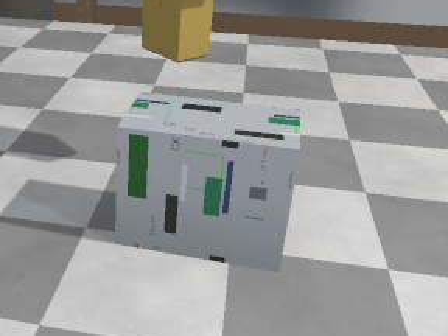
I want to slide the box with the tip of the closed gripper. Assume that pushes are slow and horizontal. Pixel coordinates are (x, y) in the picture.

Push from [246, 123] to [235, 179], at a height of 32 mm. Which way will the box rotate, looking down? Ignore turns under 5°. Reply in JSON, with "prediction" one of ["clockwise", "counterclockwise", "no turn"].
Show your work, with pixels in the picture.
In the picture, it goes mostly down.
The center of mass is at [206, 177]. Projected to the push's height, it's at [207, 162].
The push's line passes right of the center of mass.
Pushing down, right of the center of mass, turns it clockwise.
Answer: {"prediction": "clockwise"}
